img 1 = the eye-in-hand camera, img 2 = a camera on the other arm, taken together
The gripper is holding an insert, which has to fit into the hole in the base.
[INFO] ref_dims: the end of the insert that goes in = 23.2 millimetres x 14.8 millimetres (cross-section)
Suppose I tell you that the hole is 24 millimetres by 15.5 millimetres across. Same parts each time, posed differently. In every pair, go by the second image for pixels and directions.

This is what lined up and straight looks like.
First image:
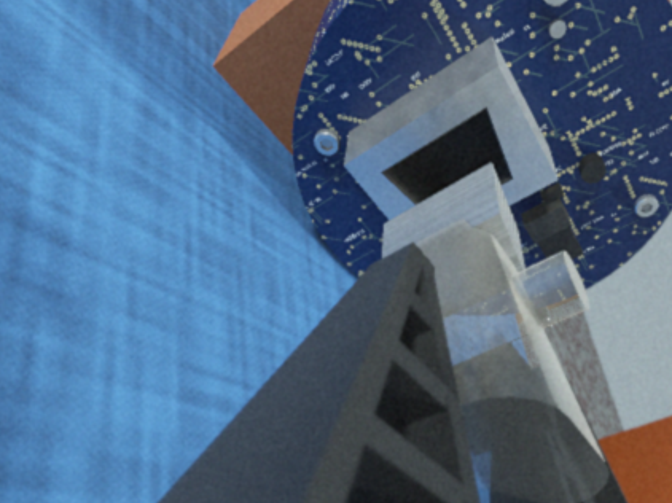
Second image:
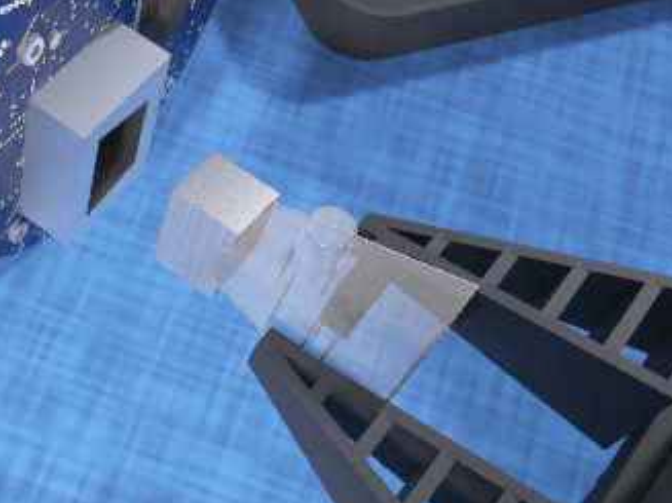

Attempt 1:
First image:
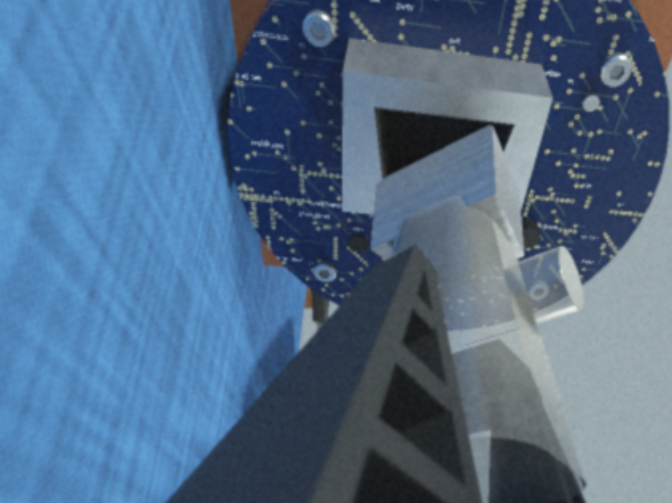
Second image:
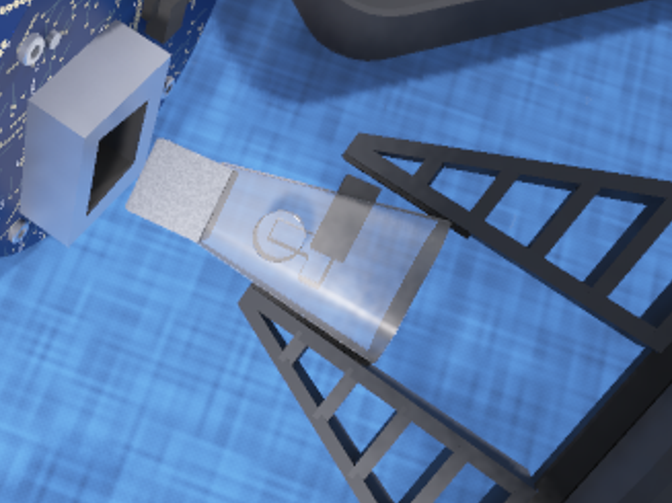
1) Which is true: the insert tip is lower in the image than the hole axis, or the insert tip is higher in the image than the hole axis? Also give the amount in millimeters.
0.7 mm higher
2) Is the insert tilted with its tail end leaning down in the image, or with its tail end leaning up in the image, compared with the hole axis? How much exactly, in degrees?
10° up
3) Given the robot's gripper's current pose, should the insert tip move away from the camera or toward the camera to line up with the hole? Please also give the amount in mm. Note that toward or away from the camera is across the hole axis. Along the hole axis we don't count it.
2.2 mm away
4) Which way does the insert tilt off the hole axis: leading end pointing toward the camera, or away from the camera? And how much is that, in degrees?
7° toward

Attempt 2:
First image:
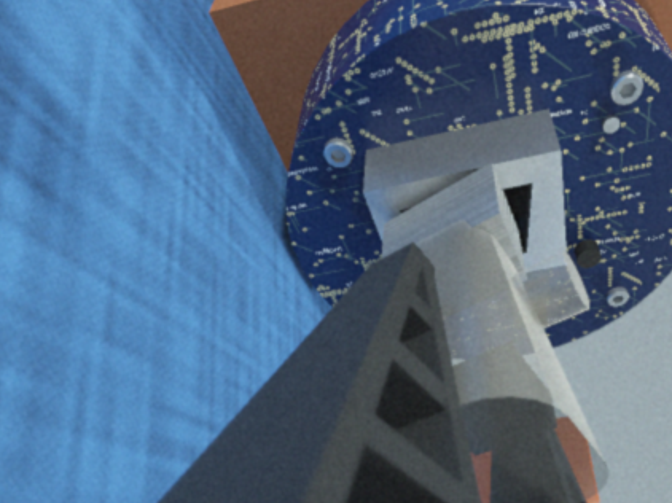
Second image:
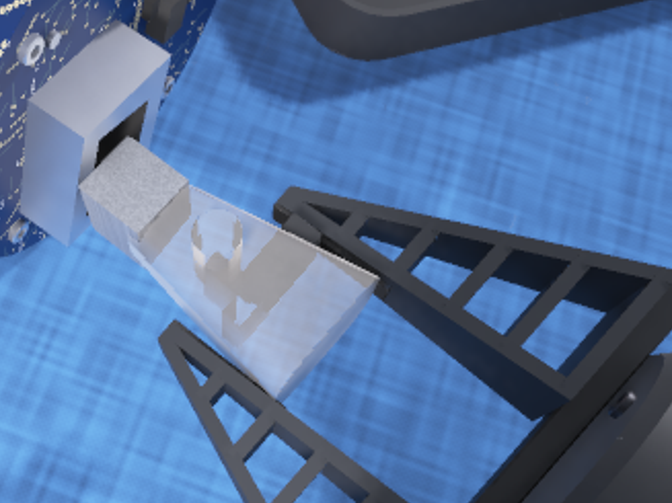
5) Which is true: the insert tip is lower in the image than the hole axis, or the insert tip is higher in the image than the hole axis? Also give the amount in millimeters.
5.0 mm lower
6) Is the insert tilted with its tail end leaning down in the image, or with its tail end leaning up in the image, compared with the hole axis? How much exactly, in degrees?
3° down
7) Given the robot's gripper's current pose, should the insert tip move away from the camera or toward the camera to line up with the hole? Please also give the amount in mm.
0.5 mm away
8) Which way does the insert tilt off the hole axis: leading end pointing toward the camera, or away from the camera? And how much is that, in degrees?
2° away

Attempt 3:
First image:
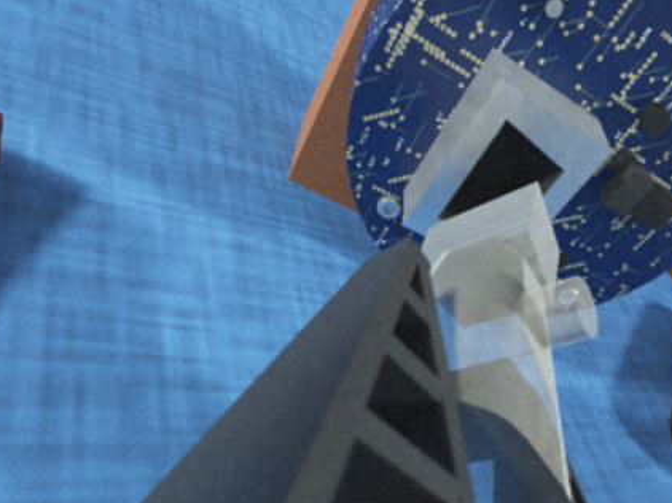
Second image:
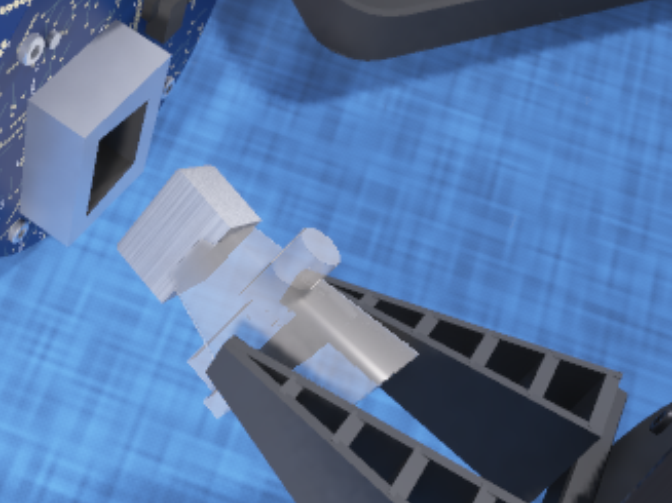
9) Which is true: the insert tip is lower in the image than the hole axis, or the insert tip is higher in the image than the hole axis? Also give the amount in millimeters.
1.9 mm lower
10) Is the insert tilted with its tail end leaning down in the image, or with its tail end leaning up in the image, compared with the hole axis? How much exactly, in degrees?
14° down
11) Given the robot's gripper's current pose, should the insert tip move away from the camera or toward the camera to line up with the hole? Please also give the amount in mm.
0.8 mm toward
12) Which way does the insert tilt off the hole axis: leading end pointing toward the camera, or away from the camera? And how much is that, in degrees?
2° away

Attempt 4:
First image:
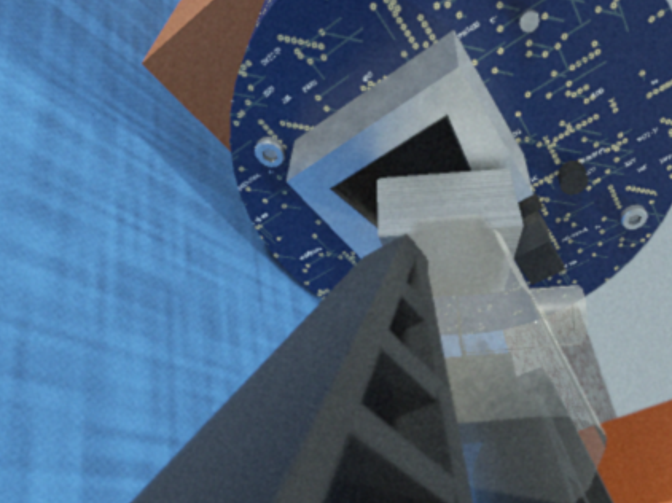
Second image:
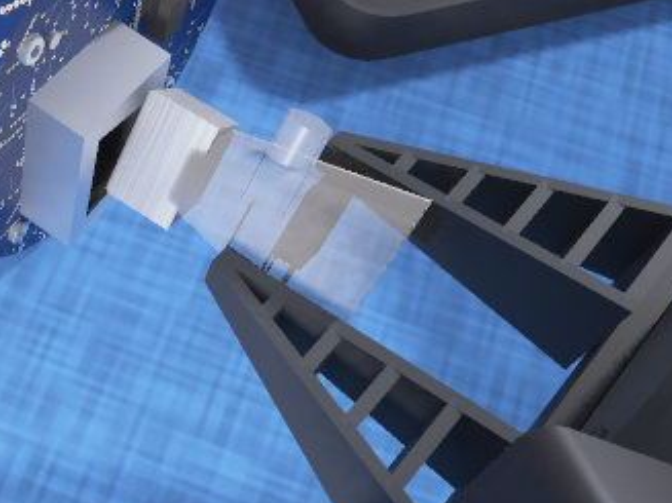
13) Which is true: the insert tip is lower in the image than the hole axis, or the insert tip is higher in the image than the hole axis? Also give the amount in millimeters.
6.6 mm higher
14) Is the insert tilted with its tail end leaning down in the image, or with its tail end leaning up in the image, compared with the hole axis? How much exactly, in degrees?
3° up
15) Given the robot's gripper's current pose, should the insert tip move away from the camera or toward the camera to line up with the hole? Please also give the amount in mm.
0.8 mm toward
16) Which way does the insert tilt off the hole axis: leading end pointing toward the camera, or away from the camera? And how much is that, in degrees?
2° toward

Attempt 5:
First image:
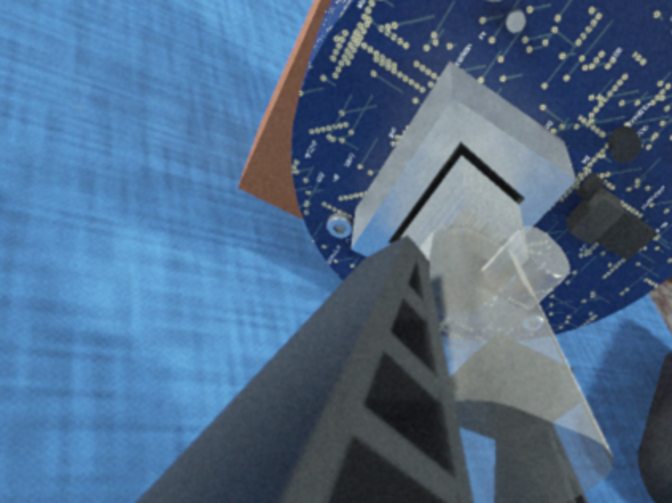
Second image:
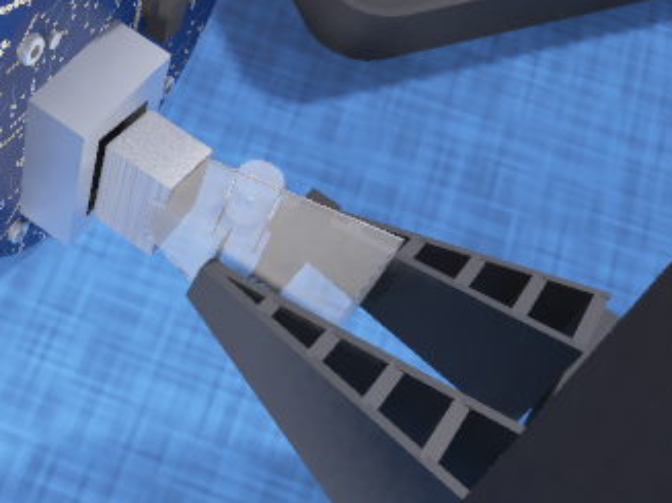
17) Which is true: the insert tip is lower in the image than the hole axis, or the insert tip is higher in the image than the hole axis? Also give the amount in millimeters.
0.1 mm lower
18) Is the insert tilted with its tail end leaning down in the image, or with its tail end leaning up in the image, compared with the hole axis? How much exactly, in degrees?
0°
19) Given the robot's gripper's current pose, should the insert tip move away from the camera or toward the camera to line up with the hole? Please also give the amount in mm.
0.1 mm toward
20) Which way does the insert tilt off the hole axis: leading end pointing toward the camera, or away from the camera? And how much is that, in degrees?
0°
